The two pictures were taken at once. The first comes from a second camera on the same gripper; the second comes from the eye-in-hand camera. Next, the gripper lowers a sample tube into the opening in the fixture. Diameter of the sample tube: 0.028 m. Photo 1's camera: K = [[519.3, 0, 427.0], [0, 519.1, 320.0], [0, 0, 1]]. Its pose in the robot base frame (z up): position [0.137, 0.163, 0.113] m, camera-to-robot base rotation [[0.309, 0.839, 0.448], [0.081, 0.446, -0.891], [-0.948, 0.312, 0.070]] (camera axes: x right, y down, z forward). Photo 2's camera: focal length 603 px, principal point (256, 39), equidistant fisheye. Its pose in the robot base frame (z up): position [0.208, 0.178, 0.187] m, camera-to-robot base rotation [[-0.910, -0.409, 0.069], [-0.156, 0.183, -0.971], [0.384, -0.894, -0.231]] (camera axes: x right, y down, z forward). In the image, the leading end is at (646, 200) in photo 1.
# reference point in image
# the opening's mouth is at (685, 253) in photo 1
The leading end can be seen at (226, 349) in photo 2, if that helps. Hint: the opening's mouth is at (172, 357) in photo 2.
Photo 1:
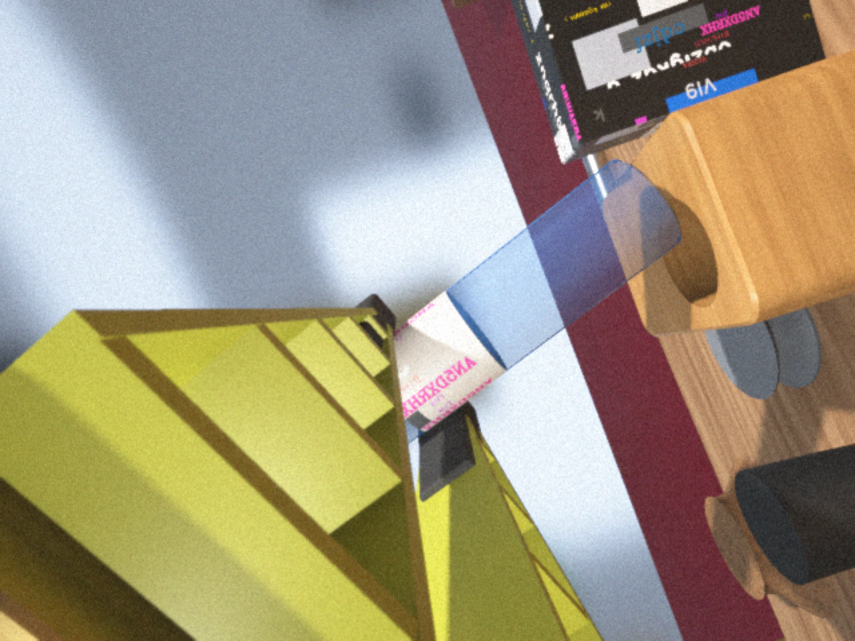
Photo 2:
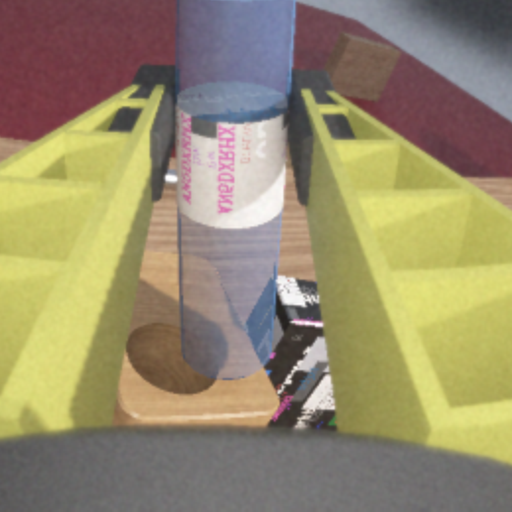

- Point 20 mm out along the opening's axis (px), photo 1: (610, 278)
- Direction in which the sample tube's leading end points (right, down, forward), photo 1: [0.78, -0.61, -0.15]
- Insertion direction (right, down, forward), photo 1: [0.95, -0.31, -0.07]
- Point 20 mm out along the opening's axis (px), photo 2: (194, 313)
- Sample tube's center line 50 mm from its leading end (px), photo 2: (229, 219)
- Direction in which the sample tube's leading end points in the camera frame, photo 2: [-0.04, 0.96, 0.27]
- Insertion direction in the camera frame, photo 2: [-0.38, 0.89, 0.23]
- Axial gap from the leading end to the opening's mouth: 5 mm
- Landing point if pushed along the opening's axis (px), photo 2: (221, 358)
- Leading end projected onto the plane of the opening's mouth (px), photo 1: (663, 194)
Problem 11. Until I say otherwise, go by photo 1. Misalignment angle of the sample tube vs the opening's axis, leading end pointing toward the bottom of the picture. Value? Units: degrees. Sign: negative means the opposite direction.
-20
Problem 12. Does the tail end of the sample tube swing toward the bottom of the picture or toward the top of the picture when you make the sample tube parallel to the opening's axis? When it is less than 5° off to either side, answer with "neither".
Up
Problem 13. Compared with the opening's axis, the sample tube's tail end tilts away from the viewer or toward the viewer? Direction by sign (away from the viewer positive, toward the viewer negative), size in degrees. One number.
5
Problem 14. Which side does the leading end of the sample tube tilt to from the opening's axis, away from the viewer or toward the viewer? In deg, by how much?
Toward, 5°
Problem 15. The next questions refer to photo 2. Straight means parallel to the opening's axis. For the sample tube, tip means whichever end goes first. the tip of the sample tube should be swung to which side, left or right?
left
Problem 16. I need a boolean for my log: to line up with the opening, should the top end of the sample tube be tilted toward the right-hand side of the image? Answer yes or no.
yes
